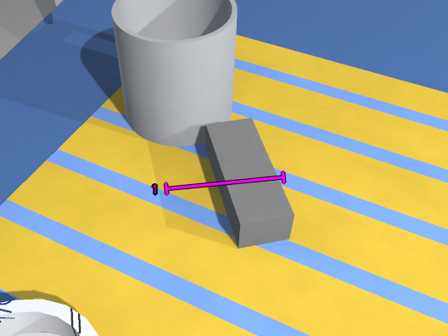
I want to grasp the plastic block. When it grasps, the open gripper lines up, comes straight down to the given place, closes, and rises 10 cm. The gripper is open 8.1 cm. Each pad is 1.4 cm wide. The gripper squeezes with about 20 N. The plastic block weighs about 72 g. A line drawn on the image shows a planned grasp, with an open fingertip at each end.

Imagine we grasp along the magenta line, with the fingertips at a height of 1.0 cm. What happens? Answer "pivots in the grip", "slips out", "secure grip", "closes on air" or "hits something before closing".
secure grip
